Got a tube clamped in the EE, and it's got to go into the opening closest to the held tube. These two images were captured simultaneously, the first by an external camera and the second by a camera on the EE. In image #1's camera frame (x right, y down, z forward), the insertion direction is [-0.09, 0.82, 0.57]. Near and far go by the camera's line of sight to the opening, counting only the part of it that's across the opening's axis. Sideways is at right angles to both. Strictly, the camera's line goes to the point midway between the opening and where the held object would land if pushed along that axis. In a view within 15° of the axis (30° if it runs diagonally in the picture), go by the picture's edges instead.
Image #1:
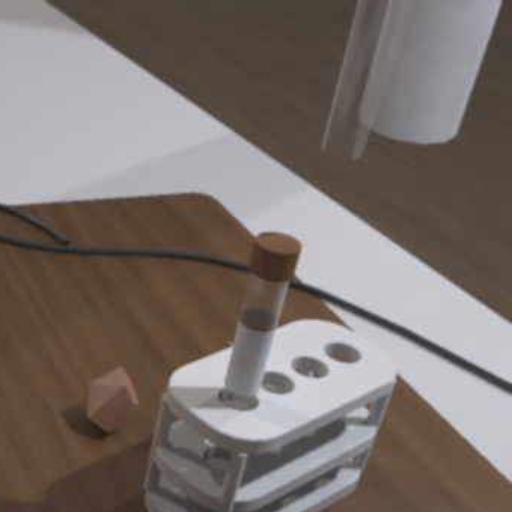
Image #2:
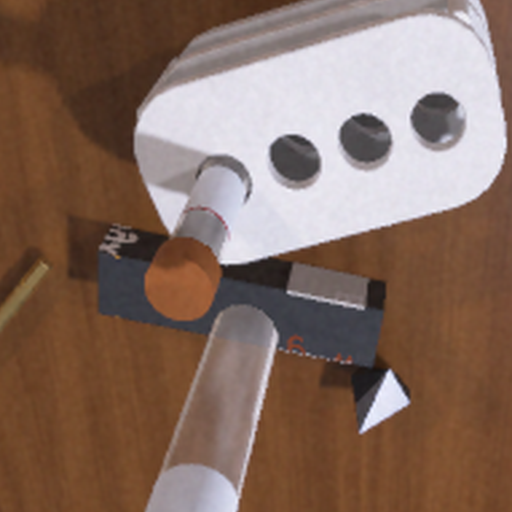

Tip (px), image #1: (341, 152)
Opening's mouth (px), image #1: (275, 382)
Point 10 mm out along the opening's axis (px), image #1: (282, 357)
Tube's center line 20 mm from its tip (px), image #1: (359, 83)
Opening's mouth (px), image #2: (293, 163)
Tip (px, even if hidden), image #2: (245, 332)
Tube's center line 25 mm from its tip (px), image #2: (224, 403)
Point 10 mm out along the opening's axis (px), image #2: (288, 178)
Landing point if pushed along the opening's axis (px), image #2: (294, 165)
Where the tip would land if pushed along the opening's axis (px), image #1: (276, 383)
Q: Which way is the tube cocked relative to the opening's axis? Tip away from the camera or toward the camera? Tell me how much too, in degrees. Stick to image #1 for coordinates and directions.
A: 2.2° toward
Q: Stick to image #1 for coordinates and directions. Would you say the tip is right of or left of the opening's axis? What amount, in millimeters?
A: 0.5 mm right
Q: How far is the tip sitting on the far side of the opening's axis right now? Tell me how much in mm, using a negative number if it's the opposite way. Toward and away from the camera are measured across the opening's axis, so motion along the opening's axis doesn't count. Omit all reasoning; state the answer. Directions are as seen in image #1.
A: -0.3
